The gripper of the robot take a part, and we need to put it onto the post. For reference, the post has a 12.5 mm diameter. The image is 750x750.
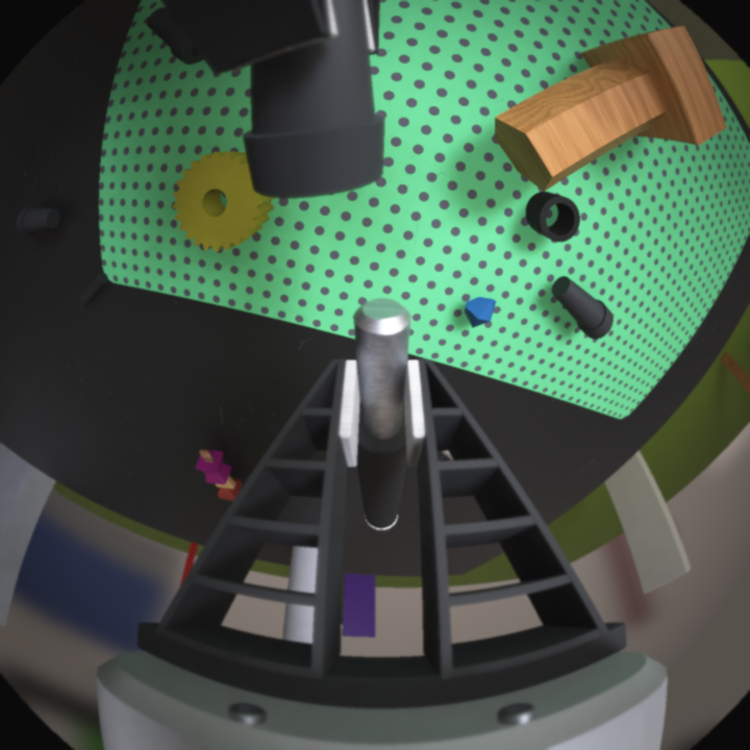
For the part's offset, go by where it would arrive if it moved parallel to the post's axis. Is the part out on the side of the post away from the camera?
Yes
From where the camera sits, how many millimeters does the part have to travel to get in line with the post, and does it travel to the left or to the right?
11.4 mm, to the right
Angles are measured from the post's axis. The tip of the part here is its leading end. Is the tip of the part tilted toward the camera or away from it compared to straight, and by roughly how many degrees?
Away from the camera, 9.6°
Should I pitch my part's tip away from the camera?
No.
